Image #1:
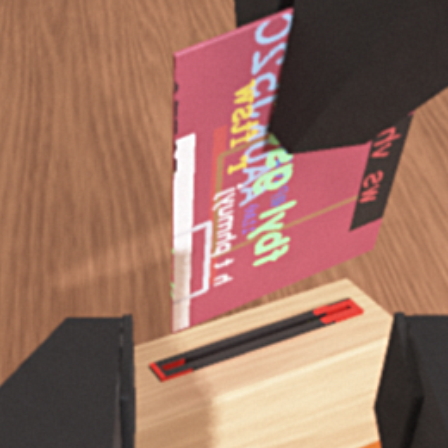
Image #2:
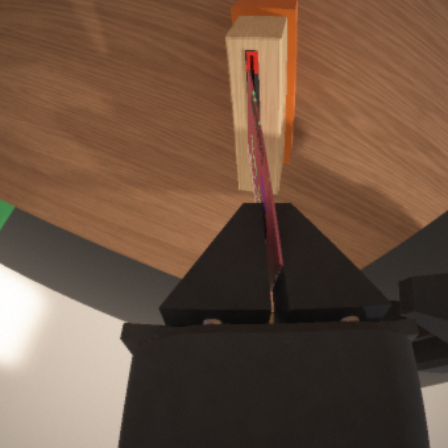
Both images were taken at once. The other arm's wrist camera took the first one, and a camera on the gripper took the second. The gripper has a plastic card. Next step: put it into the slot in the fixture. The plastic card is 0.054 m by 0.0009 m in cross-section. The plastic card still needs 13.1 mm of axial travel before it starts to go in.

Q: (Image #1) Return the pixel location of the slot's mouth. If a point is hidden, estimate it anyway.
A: (259,336)
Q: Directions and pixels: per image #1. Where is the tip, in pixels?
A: (273,290)
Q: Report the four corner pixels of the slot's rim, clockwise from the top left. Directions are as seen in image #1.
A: (163,365), (346,304), (350,308), (166,370)
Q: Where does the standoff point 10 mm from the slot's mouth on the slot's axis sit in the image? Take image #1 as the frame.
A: (264,303)
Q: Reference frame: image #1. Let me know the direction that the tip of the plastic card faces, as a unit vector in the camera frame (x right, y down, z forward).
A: [0.07, 0.48, 0.87]
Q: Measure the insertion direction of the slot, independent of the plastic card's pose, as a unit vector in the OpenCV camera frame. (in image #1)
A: [0.00, 0.75, 0.66]
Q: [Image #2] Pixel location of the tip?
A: (248,112)
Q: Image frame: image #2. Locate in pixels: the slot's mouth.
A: (253,102)
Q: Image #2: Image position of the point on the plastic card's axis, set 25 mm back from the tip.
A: (255,152)
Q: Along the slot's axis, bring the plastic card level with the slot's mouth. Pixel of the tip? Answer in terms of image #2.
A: (253,98)
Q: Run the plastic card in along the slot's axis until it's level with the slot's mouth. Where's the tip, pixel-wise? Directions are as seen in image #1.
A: (267,332)
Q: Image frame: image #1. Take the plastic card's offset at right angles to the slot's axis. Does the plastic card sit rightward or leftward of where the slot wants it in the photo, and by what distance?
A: Rightward, 2 mm
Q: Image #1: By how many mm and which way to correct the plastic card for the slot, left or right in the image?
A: 2 mm left
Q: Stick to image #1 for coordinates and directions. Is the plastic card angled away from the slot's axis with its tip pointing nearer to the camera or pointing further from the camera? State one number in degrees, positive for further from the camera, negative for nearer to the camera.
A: +20
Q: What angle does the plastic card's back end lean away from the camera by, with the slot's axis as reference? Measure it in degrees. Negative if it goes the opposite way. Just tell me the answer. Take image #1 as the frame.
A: -20
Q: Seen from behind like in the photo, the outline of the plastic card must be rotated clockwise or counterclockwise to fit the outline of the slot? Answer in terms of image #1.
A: counterclockwise
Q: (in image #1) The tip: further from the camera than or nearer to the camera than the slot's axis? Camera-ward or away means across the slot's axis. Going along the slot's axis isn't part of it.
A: further
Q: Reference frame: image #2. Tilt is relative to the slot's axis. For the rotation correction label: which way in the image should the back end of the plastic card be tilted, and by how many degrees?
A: Left, 19°
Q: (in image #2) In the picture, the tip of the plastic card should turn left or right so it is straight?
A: right
